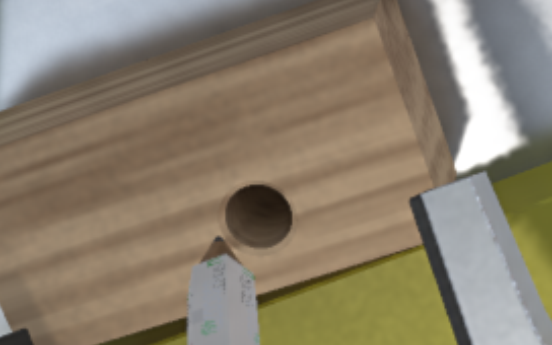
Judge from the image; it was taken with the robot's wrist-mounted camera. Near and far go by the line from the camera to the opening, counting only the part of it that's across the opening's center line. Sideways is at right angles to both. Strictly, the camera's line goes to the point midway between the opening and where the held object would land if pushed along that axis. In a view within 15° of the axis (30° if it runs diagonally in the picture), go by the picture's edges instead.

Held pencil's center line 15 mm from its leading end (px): (220, 285)
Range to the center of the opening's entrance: 26.0 cm
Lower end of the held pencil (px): (218, 238)
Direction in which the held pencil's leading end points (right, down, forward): [-0.08, -0.45, 0.89]
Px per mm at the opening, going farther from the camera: 5.6
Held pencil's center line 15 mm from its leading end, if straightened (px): (199, 279)
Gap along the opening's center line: 43.7 mm
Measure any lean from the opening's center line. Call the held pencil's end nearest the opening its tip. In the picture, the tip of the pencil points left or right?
left
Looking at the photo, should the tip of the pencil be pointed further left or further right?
It should be pointed further right.
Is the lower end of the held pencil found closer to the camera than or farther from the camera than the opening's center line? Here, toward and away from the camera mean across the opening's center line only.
Closer
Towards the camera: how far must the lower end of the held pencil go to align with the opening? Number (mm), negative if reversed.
-12.1
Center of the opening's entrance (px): (257, 218)
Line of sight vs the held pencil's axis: 24 deg
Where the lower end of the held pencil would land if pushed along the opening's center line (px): (263, 145)
